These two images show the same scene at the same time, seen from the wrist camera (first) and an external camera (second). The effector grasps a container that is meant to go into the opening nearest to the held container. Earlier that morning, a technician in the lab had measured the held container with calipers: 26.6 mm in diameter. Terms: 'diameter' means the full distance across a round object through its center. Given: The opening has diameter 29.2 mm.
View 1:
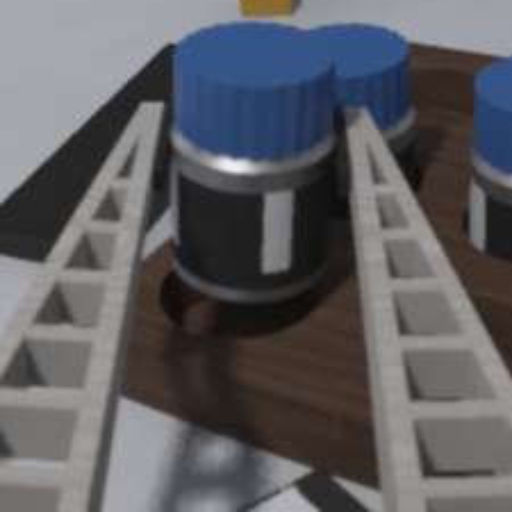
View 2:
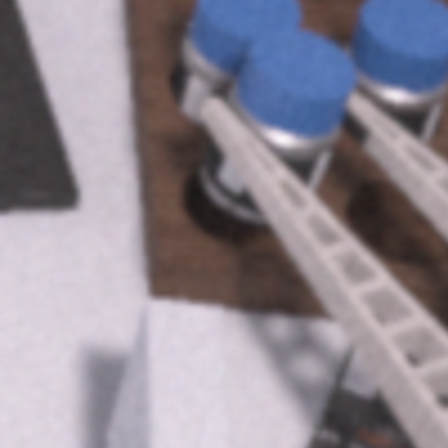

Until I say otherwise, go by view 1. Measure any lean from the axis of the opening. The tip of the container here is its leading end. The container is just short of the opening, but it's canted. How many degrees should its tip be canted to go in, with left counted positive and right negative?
-6°
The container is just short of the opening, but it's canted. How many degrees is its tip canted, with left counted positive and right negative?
+6°
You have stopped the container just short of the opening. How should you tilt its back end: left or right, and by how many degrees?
Left, 6°
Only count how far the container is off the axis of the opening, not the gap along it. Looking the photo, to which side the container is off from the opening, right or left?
Right
